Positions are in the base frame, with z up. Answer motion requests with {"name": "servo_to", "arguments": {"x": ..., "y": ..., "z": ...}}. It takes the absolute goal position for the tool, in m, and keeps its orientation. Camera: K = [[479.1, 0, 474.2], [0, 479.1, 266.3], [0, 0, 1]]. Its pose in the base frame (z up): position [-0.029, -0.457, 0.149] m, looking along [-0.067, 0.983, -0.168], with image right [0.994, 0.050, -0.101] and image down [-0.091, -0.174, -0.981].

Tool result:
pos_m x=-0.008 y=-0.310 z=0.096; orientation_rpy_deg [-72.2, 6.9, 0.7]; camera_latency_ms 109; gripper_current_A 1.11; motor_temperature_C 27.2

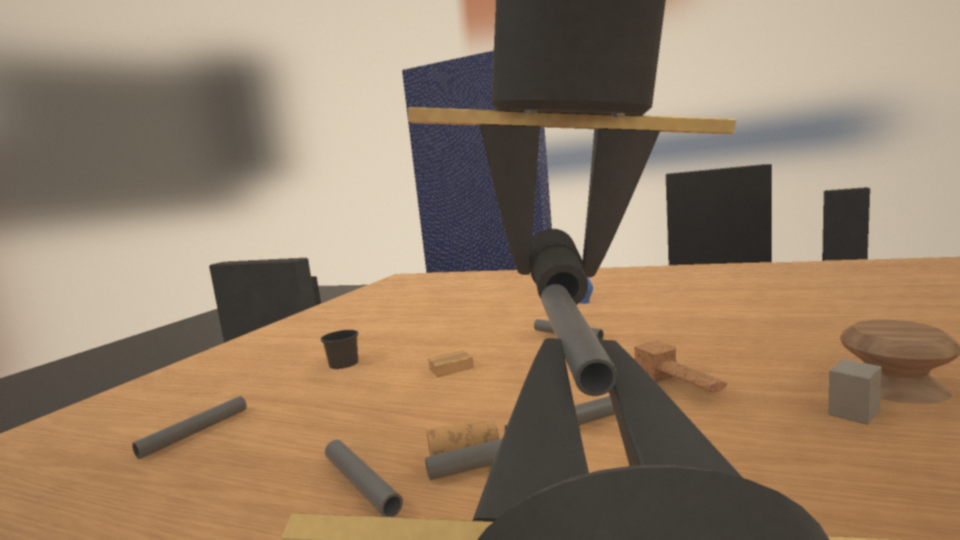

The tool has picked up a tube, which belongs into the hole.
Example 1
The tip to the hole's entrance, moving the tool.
{"name": "servo_to", "arguments": {"x": -0.004, "y": -0.310, "z": 0.100}}
